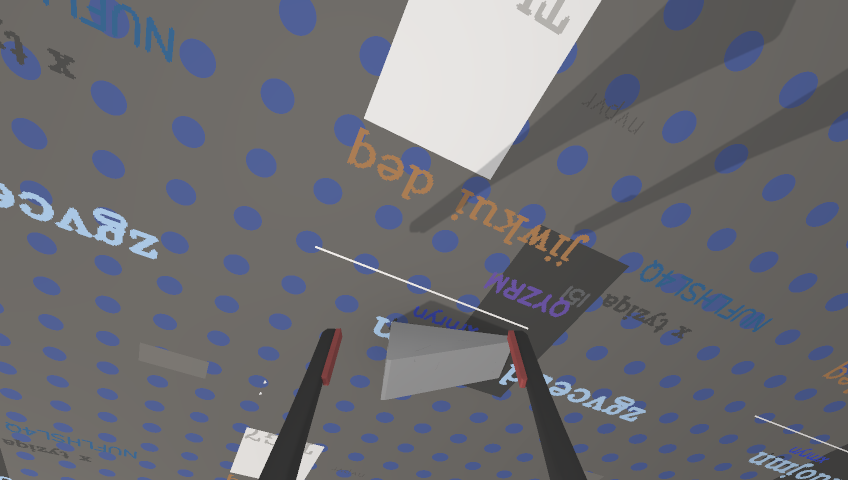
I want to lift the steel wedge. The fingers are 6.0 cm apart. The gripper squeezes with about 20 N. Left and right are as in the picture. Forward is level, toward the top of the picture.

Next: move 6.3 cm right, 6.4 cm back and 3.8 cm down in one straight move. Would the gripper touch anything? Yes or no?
Yes

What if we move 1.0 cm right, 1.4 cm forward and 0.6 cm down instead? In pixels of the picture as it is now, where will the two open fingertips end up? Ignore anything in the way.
(367, 292) and (536, 294)

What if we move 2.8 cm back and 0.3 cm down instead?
(352, 374) and (497, 376)

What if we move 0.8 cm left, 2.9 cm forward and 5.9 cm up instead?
(204, 466) and (551, 471)

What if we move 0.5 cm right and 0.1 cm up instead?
(354, 335) and (521, 336)

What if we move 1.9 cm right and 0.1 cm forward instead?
(393, 330) and (560, 332)

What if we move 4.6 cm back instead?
(355, 408) and (494, 410)

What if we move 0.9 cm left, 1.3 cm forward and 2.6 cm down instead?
(328, 259) and (475, 261)
